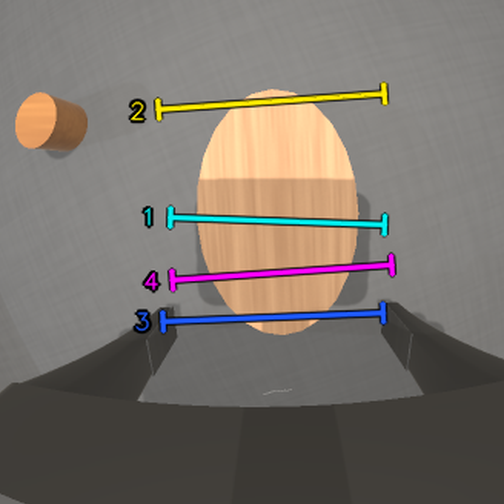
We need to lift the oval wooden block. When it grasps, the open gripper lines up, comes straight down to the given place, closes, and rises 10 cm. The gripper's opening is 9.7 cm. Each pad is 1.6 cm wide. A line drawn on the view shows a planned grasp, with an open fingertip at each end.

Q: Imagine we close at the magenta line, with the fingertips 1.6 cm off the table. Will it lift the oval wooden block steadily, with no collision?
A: Yes.
